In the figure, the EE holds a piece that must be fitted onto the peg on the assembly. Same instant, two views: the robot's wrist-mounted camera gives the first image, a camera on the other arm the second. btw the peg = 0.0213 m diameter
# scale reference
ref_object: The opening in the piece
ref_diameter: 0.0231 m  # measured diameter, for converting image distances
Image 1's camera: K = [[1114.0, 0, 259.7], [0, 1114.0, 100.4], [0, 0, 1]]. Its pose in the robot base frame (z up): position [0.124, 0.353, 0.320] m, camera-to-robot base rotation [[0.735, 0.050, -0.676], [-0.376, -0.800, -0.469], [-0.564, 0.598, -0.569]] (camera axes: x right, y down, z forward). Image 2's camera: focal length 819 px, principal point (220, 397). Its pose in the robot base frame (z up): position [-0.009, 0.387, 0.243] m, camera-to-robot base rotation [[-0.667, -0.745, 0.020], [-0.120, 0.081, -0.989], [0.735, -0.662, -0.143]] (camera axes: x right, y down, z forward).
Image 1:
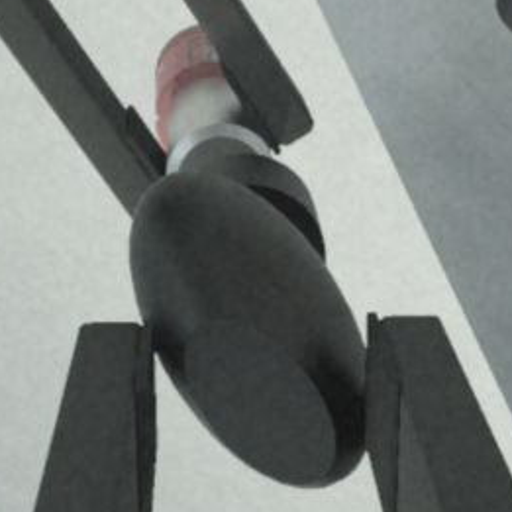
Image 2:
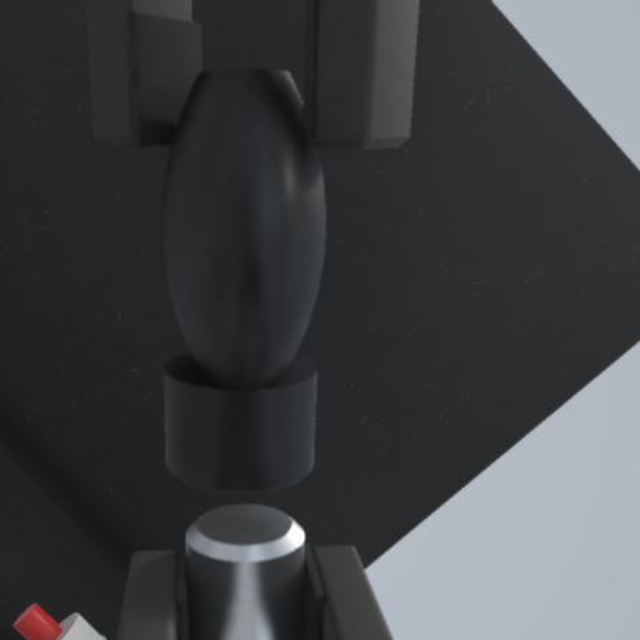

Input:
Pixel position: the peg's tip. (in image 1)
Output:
(221, 179)
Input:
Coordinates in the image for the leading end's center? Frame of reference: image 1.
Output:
(244, 221)
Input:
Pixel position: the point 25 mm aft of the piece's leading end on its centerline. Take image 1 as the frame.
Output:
(249, 275)
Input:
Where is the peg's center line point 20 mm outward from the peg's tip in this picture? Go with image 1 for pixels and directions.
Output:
(227, 217)
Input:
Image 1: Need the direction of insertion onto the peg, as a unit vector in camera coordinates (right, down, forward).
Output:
[-0.08, -0.27, 0.96]
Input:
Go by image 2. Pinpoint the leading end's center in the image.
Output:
(239, 462)
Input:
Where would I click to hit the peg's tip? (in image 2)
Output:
(244, 523)
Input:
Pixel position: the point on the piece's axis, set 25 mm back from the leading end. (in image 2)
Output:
(240, 329)
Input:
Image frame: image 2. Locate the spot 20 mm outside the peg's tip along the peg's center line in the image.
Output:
(243, 417)
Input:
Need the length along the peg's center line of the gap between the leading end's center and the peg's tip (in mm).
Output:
9
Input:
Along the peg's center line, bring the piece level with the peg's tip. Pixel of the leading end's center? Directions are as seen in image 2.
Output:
(240, 509)
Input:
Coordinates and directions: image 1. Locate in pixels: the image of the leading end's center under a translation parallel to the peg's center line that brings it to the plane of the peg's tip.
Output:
(241, 203)
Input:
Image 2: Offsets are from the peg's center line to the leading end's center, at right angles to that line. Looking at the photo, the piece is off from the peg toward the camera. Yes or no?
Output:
No
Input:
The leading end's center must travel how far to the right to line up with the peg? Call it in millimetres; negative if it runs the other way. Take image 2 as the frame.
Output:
+1
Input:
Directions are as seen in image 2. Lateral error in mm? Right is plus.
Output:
-1 mm
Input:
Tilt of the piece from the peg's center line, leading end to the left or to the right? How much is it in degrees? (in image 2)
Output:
1° left
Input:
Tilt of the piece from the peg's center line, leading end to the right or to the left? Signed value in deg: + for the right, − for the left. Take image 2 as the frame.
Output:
-1
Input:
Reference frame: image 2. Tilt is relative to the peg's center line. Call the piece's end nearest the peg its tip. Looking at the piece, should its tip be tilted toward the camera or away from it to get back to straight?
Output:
toward
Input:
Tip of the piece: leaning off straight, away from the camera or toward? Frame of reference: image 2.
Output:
Away
